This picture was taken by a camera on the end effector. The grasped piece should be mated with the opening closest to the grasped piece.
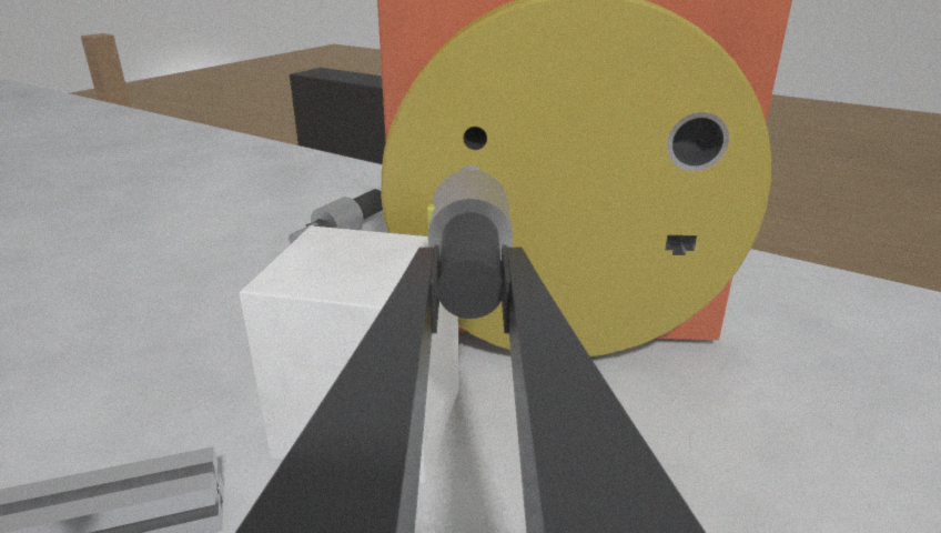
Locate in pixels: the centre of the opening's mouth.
(475, 138)
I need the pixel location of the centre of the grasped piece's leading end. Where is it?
(470, 177)
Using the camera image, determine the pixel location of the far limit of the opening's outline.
(473, 150)
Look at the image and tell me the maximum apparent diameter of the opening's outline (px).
25 px
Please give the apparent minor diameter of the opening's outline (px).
24 px
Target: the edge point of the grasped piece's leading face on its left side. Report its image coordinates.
(458, 175)
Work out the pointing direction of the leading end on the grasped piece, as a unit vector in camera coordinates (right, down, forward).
[0.00, -0.46, 0.89]
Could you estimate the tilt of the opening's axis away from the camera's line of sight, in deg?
16.6 degrees
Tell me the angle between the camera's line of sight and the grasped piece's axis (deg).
19.5 degrees
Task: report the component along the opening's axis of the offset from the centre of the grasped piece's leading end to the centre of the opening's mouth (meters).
0.0303 m
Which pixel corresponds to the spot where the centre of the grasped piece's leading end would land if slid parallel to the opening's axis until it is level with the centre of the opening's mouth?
(475, 151)
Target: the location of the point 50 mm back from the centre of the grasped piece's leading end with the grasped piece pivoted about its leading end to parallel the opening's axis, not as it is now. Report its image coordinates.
(459, 237)
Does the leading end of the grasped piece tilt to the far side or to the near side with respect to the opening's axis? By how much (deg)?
far side, 0.8 degrees
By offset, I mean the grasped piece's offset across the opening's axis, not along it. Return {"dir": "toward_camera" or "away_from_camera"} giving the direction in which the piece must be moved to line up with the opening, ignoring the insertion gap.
{"dir": "toward_camera"}
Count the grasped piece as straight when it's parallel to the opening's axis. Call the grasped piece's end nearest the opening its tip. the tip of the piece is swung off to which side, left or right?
left
